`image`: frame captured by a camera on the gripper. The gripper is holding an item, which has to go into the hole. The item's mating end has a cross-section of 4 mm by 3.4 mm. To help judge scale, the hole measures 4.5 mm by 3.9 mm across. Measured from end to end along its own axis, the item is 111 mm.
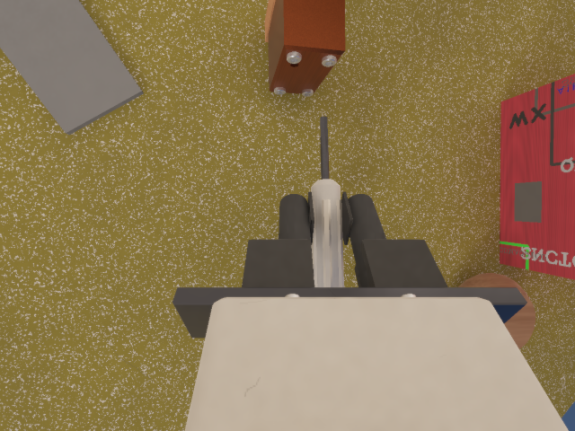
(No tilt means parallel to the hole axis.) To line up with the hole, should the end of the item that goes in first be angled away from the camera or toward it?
toward
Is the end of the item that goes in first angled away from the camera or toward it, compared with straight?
away
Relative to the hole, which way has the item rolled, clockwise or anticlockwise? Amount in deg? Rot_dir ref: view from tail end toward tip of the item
Can't tell exactly from this view: probably between 1° clockwise and 53° anticlockwise. A closer look or another angle would help.
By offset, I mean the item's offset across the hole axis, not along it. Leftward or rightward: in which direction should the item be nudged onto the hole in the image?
Leftward
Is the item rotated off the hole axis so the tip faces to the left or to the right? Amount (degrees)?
1° left
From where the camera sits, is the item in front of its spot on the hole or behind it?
behind
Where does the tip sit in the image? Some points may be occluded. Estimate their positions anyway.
(323, 117)
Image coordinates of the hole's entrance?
(294, 64)
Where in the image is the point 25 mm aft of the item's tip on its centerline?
(324, 168)
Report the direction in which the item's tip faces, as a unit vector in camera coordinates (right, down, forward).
[-0.02, -1.00, 0.06]
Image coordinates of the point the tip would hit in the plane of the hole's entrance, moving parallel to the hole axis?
(323, 68)
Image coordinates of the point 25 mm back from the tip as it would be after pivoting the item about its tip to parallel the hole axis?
(324, 169)
